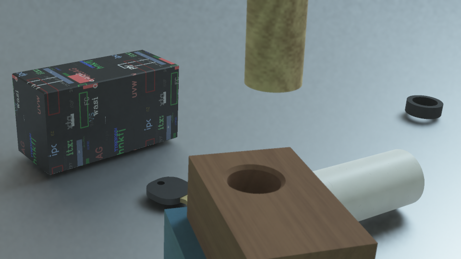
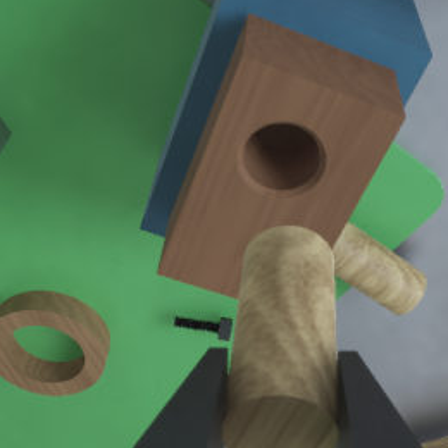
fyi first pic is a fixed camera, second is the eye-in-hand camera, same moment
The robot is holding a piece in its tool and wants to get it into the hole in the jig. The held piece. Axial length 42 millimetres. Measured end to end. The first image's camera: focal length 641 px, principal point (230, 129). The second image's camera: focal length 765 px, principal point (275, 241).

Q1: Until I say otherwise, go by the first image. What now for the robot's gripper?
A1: Shift the piece 3.5 mm to the left and 0.7 mm further from the camera. Then guide it straight in.
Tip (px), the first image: (273, 82)
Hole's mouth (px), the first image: (254, 178)
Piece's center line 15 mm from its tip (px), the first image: (275, 34)
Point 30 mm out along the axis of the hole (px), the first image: (261, 91)
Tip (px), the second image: (288, 262)
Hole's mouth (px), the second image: (281, 160)
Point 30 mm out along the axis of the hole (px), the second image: (278, 240)
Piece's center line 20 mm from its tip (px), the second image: (285, 333)
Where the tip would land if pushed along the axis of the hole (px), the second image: (290, 171)
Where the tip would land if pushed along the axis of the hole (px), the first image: (264, 180)
